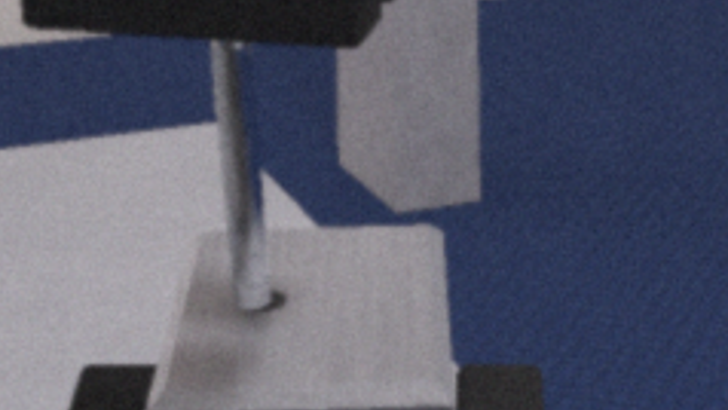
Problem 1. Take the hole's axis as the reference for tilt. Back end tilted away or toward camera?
toward
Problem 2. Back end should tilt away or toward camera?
away
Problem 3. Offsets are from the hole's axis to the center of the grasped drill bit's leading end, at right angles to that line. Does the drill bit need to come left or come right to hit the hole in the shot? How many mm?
Right, 1.1 mm
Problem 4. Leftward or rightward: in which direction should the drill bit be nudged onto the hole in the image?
Rightward
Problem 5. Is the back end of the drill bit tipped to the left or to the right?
left
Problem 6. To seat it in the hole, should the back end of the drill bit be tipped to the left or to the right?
right
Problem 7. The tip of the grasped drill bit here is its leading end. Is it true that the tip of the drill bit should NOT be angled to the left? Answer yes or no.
no
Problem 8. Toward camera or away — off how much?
0.9 mm toward the camera.
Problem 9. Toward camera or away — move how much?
0.9 mm away from the camera.
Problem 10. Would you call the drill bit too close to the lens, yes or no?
Yes
